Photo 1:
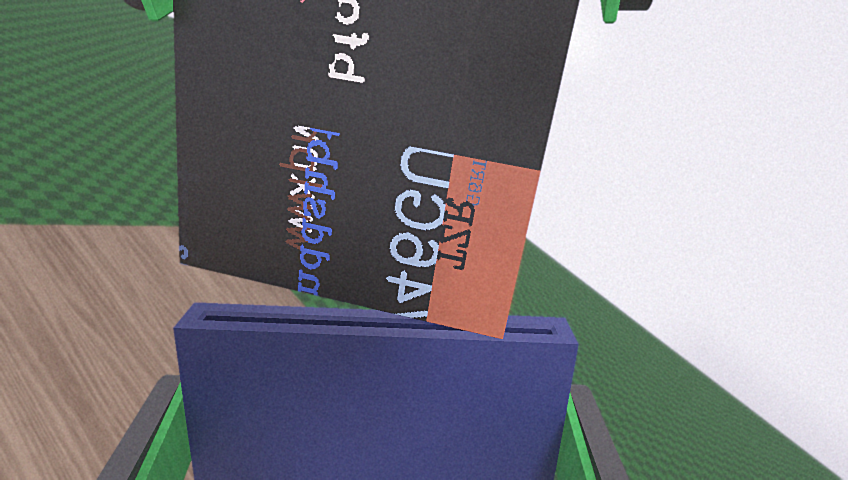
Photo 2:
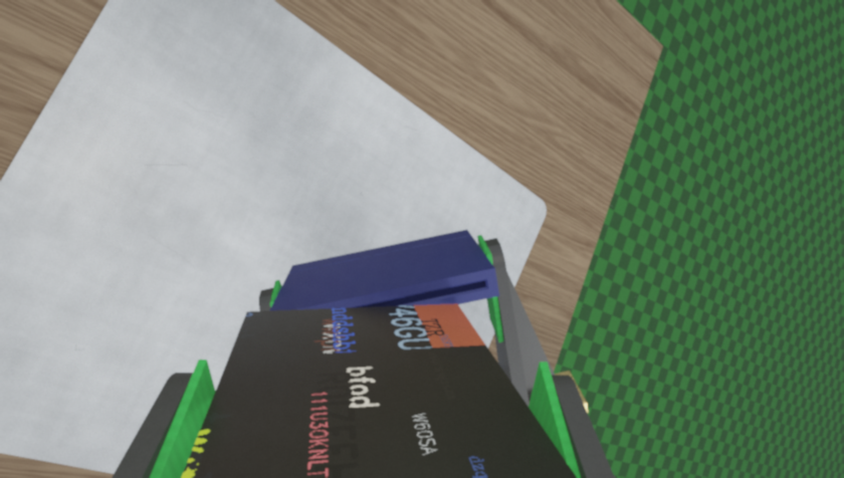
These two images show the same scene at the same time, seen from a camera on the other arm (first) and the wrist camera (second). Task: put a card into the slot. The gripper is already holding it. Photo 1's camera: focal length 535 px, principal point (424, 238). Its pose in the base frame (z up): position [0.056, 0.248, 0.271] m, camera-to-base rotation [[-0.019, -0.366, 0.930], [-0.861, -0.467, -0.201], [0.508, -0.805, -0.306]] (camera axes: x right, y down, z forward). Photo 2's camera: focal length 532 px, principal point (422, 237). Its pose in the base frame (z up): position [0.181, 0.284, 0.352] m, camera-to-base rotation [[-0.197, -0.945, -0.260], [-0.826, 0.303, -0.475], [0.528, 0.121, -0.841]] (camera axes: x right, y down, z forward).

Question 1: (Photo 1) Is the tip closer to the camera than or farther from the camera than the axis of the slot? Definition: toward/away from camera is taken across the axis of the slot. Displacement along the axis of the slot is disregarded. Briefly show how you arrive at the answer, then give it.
Photo 1: tip at (334, 299), slot at (379, 322)
Photo 2: tip at (355, 308), slot at (385, 305)
Let g be the gap along the axis, d the offset away from photo 1's camera, and s the offset to the right in photo 1
s ≈ -7.1 mm
In photo 1 it looks 3.6 mm out along the axis: 0.86 g + 0.51 d + 0.02 s = 3.6
In photo 2 it looks 0.4 mm out along the axis: 0.37 g - 0.9 d - 0.24 s = 0.4
Solving: g = 2.8 mm, d = 2.6 mm
Answer: farther
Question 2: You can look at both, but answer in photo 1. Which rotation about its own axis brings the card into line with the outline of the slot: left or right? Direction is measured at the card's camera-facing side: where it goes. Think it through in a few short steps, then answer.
Across its tip, its midline runs from (188, 265) to (493, 336)
Matched to the slot, that would run from (170, 279) to (493, 318)
So it's rolled about 12° left
Answer: right
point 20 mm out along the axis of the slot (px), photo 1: (382, 201)
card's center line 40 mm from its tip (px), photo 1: (359, 32)
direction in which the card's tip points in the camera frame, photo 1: [-0.14, 0.92, 0.36]
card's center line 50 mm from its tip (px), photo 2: (371, 414)
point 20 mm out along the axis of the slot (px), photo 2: (386, 338)
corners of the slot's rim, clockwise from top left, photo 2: (283, 323), (483, 281), (485, 288), (285, 330)
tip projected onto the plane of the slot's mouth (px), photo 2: (356, 304)
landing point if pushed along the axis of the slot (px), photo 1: (334, 314)
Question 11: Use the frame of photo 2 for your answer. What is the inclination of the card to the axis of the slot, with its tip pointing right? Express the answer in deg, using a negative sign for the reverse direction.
-5
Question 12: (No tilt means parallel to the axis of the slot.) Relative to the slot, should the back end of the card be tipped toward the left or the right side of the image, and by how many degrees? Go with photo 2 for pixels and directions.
Toward the left side, 5 degrees
